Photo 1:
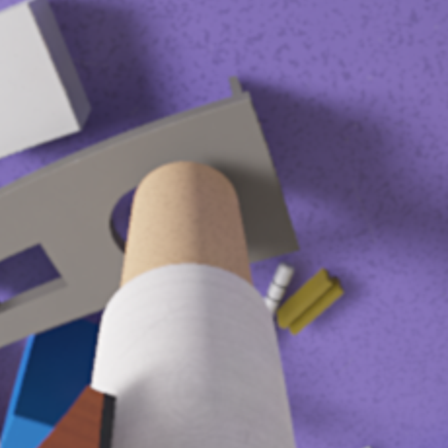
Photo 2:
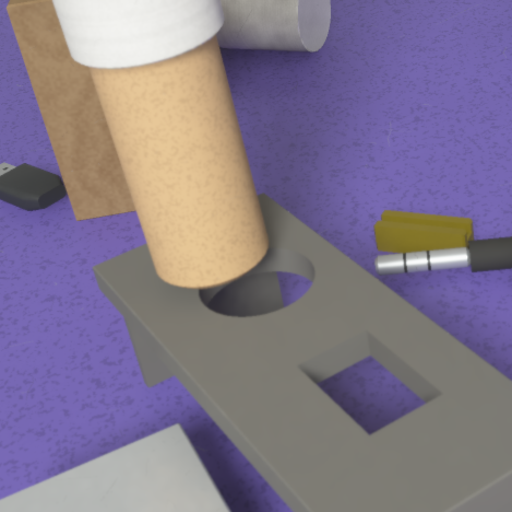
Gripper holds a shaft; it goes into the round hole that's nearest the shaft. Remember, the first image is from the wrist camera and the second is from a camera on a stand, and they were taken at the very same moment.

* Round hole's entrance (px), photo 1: (158, 225)
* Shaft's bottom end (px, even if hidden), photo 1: (185, 205)
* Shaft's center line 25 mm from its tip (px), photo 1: (186, 246)
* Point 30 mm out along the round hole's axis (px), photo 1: (154, 280)
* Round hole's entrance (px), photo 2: (256, 281)
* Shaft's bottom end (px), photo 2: (213, 259)
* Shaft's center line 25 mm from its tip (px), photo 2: (189, 176)
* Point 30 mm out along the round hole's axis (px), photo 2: (233, 180)
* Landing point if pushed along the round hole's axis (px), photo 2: (217, 272)
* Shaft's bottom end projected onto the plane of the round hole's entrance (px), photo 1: (185, 199)

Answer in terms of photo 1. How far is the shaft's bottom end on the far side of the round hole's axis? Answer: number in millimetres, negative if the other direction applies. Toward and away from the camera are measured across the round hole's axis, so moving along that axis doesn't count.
-10

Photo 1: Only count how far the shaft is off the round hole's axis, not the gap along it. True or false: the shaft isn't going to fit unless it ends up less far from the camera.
False

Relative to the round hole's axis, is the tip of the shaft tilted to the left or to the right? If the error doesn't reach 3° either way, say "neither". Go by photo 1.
neither

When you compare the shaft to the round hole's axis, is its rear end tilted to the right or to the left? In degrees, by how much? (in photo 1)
0°

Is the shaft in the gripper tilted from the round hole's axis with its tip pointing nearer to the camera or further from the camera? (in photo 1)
Further

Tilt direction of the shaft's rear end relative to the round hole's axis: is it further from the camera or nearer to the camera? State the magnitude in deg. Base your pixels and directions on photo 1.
2° nearer

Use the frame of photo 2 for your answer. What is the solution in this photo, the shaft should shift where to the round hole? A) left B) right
B

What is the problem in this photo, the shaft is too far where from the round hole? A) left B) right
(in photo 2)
A
